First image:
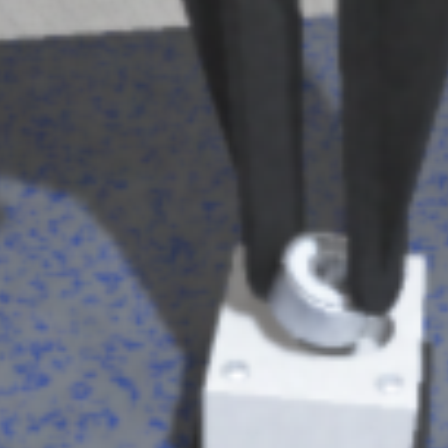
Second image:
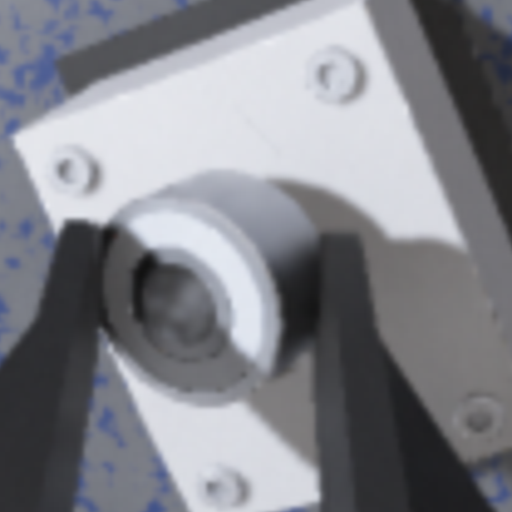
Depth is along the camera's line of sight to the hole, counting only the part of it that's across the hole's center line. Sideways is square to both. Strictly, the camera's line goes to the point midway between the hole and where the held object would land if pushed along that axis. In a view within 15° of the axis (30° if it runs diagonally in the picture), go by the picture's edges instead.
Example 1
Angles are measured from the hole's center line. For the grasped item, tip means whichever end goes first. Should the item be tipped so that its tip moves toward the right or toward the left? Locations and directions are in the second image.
Its tip should move toward the left.

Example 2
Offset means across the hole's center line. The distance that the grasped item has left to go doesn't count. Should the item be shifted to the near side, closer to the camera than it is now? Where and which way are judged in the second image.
No

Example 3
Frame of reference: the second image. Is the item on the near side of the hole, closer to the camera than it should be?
Yes
